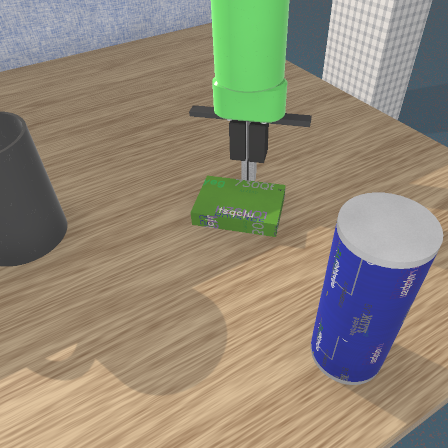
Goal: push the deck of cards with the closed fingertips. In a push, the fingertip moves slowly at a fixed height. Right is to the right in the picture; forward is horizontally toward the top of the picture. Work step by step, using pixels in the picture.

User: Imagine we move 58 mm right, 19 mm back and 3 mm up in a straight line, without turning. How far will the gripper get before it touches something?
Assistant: Path of the gripper's tip: (248, 180) to (302, 187)
Height above the table: 4 mm to 7 mm
Nothing is in the way.
Answer: All the way
